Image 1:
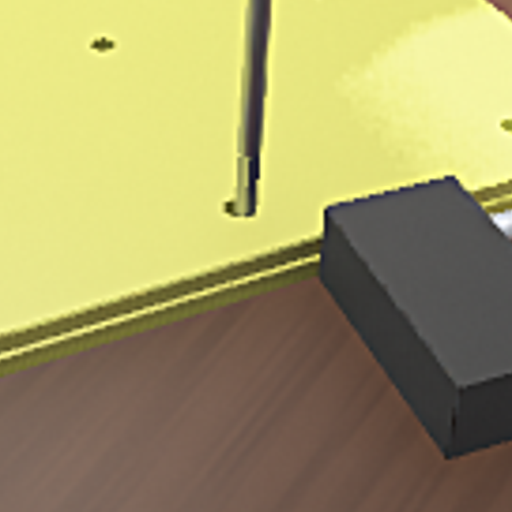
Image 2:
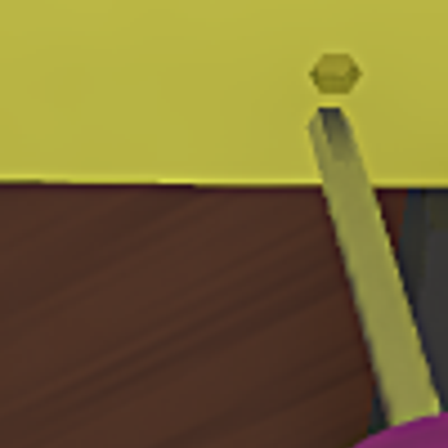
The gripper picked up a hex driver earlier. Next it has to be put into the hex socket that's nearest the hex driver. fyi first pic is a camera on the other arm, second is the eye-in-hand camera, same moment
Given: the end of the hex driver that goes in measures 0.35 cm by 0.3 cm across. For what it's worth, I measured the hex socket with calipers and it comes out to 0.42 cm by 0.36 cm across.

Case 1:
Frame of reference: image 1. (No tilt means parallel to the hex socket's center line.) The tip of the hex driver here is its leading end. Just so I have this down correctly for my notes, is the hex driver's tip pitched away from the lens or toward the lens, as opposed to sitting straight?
Toward

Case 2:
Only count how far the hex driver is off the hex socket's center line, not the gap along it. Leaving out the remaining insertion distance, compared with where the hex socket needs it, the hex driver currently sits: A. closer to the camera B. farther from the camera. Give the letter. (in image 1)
A

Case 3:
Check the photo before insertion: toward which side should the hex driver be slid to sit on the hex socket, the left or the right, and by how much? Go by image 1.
The left, 1.3 mm
